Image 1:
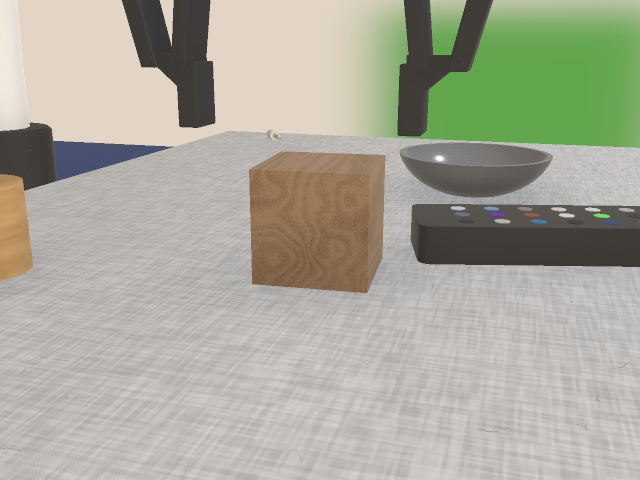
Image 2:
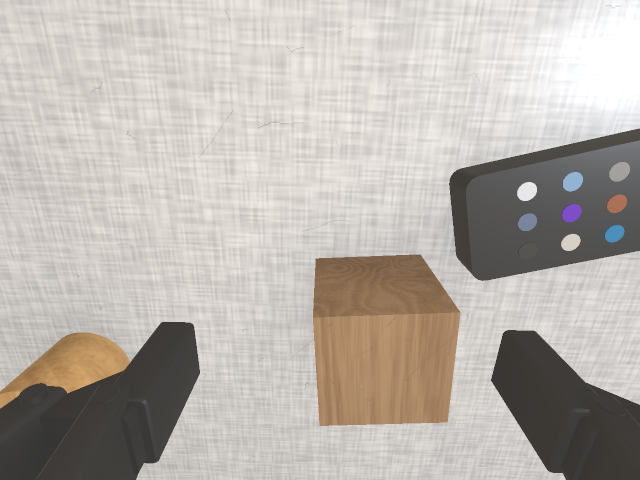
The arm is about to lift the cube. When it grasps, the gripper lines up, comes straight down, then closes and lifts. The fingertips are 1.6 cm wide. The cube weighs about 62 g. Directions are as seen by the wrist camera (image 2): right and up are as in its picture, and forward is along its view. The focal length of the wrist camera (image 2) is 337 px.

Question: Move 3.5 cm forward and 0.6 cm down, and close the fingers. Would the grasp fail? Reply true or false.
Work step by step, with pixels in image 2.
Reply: Open fingertips: [230, 335] and [450, 340]
Their height above the table: 2.7 cm
Way in: clear.
The fingers overlap it by 2.0 cm from their tips.
Width at the pads: 4.6 cm
Once gripped, the pads press on it head-on.
Weight: about 62 g
Center of mass: [374, 331], 0.1 cm horizontally from the middle of where it's gripped
The pads can hold that.
Answer: false

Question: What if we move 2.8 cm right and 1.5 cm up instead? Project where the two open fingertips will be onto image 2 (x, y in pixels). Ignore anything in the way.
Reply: [293, 296] and [591, 304]

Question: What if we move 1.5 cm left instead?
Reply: [147, 349] and [445, 356]
